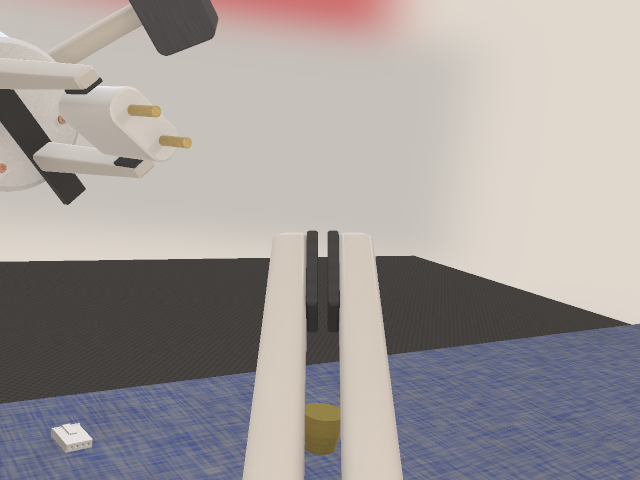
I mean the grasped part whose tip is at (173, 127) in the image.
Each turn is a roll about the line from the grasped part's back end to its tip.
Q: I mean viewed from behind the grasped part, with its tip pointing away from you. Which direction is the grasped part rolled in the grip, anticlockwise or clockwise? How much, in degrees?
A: clockwise, 15°

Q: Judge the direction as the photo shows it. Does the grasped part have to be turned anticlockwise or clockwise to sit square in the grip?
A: clockwise

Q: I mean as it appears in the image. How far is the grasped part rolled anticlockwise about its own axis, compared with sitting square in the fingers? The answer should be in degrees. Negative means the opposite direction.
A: 15

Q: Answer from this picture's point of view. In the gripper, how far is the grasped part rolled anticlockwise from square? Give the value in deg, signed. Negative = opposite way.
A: 15
